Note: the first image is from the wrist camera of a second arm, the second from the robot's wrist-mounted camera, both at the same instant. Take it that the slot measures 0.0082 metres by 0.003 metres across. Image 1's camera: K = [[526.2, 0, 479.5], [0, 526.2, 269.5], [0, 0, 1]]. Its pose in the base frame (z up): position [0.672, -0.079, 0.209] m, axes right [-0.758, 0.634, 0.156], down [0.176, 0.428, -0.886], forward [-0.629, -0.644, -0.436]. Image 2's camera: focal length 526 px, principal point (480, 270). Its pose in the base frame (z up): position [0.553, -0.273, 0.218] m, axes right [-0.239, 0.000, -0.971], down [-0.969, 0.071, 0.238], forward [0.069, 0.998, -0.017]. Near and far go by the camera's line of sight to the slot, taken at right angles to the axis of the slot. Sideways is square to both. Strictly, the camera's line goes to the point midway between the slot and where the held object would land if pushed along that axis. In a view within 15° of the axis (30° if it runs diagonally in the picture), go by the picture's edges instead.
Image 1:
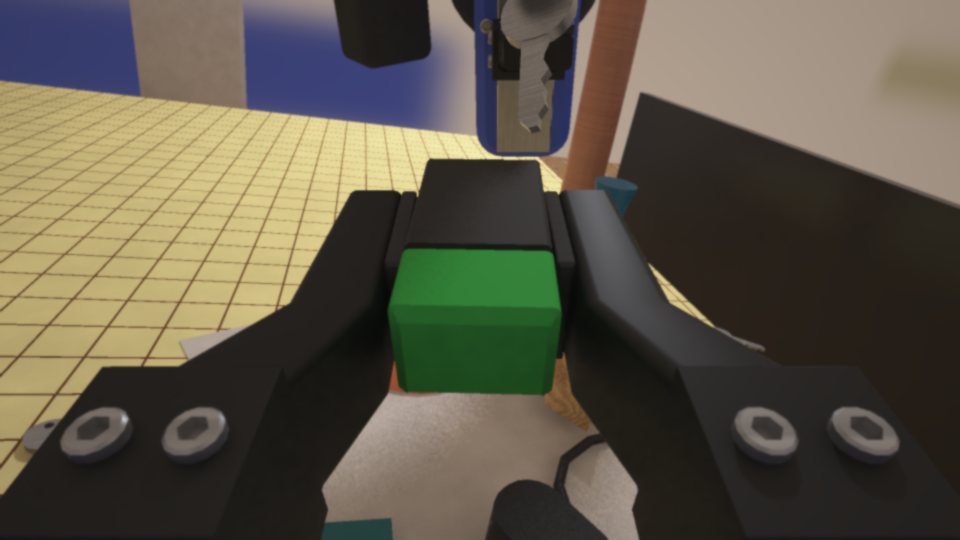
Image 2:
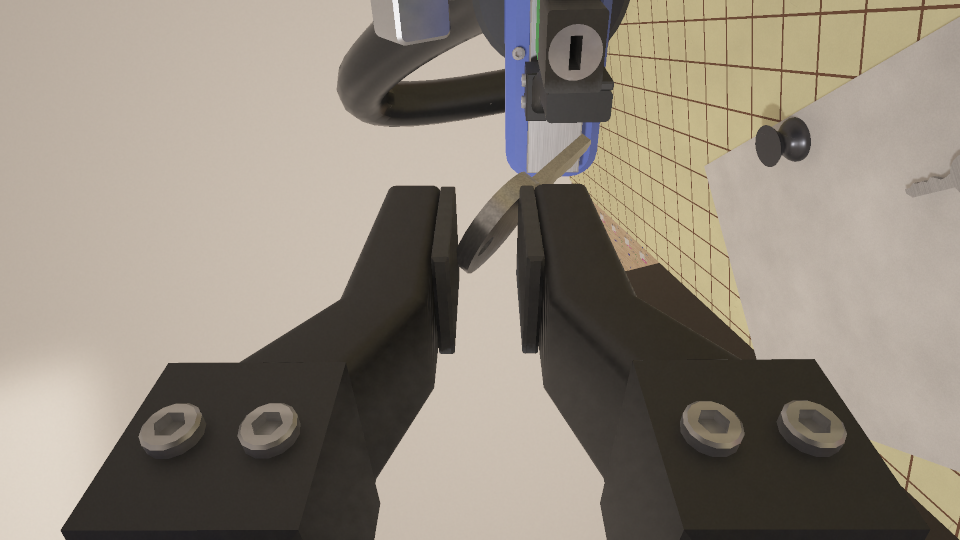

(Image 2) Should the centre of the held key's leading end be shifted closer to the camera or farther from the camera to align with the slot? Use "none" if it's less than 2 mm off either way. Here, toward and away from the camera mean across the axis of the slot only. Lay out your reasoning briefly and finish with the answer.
Image 2: tip at (584, 144), slot at (575, 53)
Image 1: tip at (534, 129), slot at (483, 196)
Let g be the gap along the axis, d the offset away from image 2's camera, and s the offset to the right in image 2
s ≈ -5.3 mm
In image 2 it looks 17.6 mm out along the axis: 0.29 g + 0.96 d + 0.06 s = 17.6
In image 1 it looks 15.7 mm out along the axis: 0.48 g - 0.32 d - 0.82 s = 15.7
Solving: g = 30.0 mm, d = 9.6 mm
Answer: closer

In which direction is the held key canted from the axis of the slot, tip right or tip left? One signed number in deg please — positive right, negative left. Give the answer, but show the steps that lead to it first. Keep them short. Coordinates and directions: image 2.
Tip at (584, 144)
30 mm back along its center line: (512, 209)
If it were straight, that would be at (607, 217)
The difference has a component of 87.5 px left
At about 5.75 px/mm, that's 87.5 / 5.75 = 15.2 mm
Its back end leans asin(15.2 / 30) = 30° that way, so its tip points right
Answer: 30

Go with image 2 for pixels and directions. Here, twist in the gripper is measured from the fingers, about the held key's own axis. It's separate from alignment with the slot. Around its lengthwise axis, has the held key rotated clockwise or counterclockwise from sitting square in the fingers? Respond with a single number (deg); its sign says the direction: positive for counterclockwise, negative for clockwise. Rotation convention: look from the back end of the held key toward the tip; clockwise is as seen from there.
-24

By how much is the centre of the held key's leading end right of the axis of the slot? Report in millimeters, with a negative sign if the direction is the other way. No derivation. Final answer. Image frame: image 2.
-5.3

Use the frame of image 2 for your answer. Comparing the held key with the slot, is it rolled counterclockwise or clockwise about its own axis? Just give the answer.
clockwise

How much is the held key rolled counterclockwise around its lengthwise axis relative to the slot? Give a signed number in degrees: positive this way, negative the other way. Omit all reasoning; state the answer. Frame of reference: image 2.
-25

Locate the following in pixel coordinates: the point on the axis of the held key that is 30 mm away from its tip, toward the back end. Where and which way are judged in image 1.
(537, 27)

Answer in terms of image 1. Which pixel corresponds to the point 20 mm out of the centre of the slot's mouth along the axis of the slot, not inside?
(485, 151)

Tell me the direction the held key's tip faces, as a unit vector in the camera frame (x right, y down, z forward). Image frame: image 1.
[-0.06, 0.93, -0.36]

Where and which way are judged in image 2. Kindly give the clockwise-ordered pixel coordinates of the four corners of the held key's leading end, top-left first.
(582, 137), (590, 143), (586, 151), (577, 145)

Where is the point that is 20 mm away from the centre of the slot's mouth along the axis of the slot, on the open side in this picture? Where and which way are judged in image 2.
(586, 78)

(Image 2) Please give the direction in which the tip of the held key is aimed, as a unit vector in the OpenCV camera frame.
[0.56, -0.54, 0.63]

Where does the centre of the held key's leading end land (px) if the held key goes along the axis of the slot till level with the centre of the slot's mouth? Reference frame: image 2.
(568, 96)

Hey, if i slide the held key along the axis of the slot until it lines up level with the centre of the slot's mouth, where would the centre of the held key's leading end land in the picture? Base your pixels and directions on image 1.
(543, 193)
